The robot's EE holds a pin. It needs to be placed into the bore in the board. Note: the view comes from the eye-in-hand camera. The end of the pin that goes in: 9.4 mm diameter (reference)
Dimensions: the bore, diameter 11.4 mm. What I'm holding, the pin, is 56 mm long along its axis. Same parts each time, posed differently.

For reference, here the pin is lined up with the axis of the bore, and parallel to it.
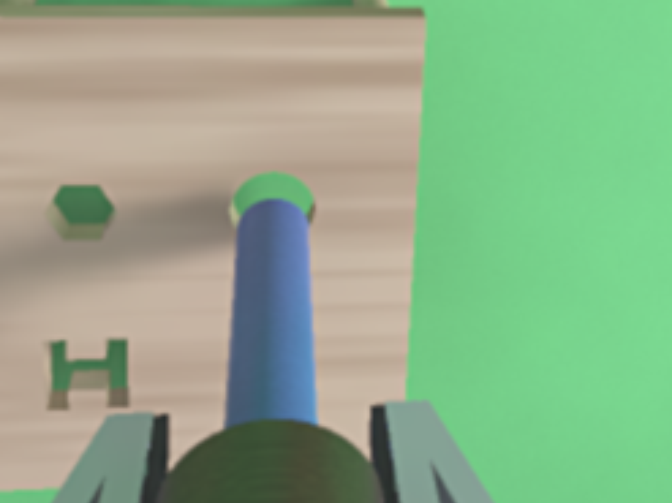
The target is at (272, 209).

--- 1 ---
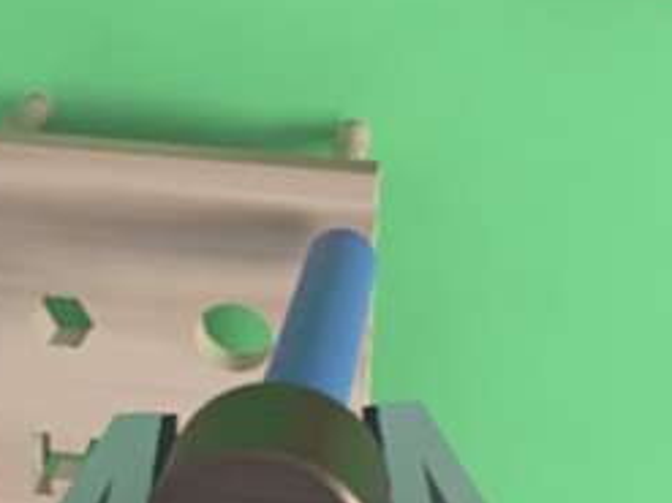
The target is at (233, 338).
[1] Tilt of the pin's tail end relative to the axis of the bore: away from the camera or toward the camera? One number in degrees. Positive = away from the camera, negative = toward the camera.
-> -7.8

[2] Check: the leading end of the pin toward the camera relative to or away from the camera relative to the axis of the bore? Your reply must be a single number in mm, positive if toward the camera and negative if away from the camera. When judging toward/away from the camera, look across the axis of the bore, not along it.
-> 21.2
